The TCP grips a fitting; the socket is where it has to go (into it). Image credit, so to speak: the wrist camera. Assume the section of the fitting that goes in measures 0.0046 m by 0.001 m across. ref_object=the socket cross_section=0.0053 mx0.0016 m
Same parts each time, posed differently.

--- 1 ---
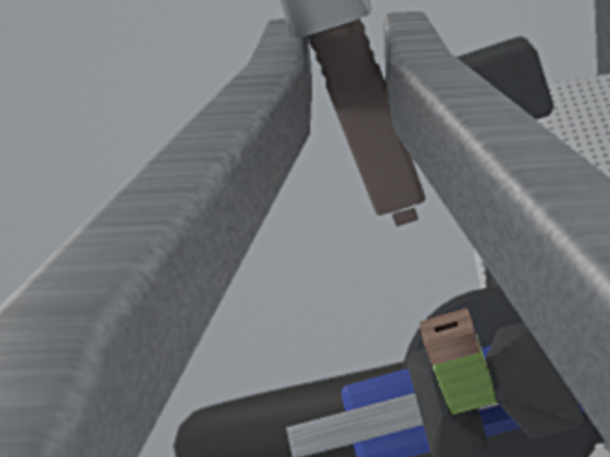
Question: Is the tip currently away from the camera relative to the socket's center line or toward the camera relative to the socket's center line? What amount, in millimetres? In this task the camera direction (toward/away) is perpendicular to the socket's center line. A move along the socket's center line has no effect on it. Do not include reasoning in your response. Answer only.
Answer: away, 0.2 mm
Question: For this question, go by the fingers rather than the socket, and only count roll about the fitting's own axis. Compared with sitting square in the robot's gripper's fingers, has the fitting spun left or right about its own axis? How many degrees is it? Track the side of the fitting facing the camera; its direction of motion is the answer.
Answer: right, 3°
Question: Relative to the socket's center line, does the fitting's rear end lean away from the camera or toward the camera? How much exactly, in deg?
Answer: 0°
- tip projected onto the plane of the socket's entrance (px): [445, 326]
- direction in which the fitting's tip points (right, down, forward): [0.32, 0.79, 0.52]

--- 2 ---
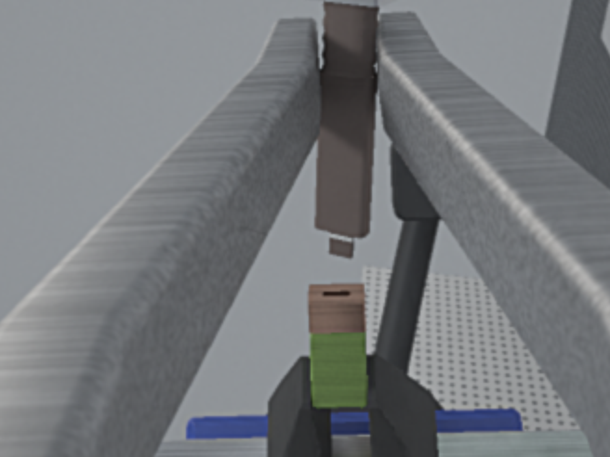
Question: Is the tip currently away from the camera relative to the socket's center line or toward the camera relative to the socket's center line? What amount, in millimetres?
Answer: toward, 0.9 mm
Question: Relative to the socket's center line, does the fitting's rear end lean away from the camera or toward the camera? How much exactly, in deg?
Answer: away, 4°
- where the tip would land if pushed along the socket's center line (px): [342, 296]
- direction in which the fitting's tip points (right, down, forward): [-0.03, 0.96, 0.29]

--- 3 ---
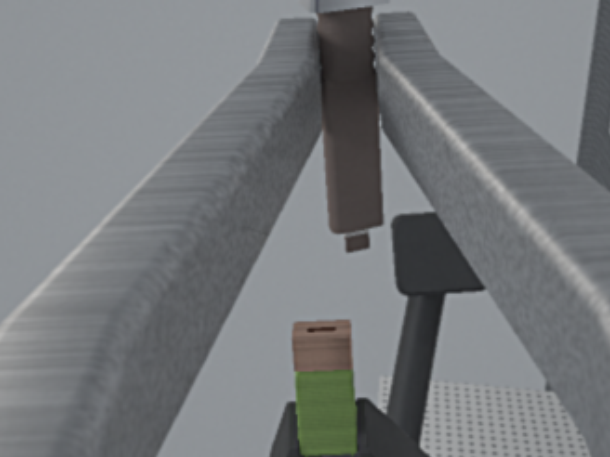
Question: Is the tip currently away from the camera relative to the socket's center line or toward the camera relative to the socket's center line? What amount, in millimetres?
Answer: away, 7.2 mm
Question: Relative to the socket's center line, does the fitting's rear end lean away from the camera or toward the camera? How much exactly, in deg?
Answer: toward, 8°
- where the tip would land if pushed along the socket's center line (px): [360, 309]
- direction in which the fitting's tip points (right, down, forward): [0.06, 0.93, 0.36]

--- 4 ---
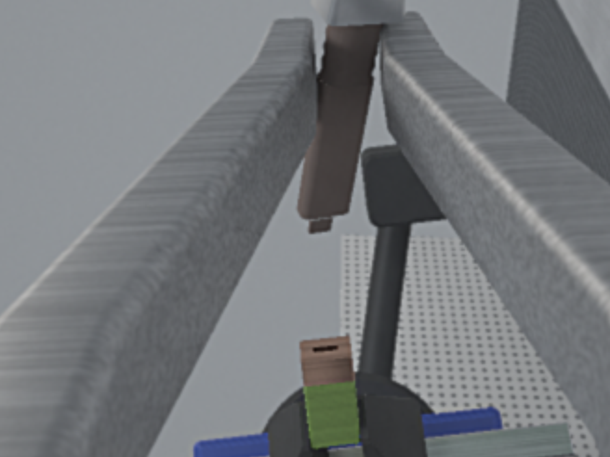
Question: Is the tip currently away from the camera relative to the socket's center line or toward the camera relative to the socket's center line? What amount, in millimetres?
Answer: toward, 1.0 mm
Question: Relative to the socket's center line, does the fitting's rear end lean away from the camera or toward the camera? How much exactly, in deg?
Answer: toward, 9°
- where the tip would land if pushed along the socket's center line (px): [332, 351]
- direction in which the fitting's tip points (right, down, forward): [-0.13, 0.84, 0.52]

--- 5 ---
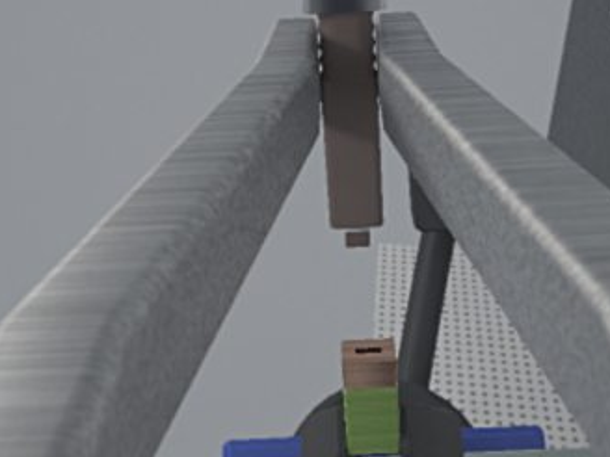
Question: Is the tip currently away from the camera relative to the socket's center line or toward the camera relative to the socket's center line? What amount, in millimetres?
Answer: away, 1.4 mm
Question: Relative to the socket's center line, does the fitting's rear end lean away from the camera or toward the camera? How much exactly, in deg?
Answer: 0°
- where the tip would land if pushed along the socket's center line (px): [363, 346]
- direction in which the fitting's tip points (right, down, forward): [0.06, 0.91, 0.40]

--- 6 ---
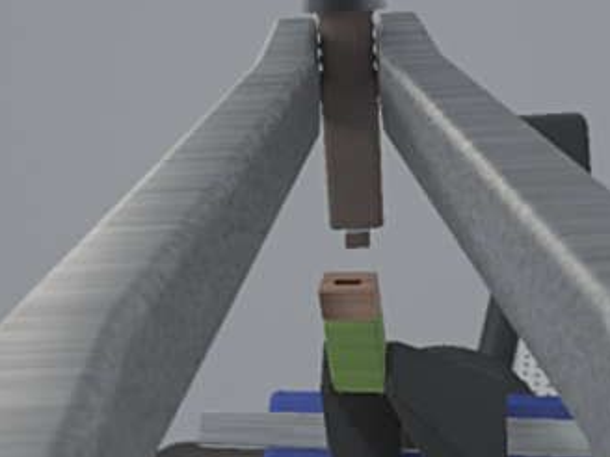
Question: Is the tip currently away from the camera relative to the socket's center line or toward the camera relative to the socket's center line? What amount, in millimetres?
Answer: toward, 0.9 mm
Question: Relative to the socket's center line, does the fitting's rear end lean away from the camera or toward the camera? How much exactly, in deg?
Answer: toward, 1°
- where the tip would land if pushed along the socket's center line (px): [362, 282]
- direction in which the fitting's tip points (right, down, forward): [0.06, 0.92, 0.39]
